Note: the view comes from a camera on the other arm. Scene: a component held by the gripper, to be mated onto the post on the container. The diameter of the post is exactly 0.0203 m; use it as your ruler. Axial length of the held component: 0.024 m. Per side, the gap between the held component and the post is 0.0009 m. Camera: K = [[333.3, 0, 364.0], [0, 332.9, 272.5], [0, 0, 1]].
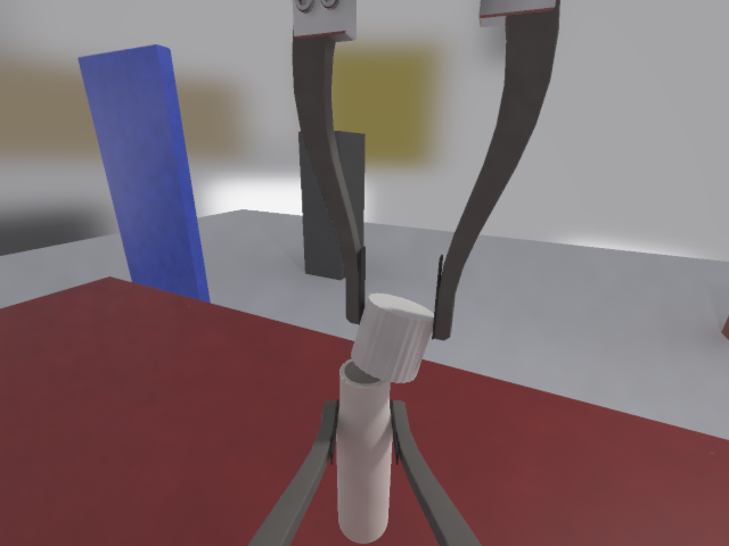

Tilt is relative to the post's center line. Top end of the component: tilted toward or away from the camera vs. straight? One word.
away
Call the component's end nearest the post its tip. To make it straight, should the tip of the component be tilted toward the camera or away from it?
The tip should be tilted 9.2° away from the camera.
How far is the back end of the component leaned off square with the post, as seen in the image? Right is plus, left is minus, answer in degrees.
15.0°
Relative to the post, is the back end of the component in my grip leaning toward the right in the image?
Yes
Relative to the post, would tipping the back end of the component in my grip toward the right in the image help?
No
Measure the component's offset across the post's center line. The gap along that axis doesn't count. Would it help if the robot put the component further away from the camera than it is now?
Yes
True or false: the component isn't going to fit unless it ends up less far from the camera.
False
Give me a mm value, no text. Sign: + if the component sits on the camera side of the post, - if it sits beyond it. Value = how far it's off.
2.1
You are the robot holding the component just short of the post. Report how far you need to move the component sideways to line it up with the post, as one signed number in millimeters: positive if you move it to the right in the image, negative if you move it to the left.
-7.1 mm
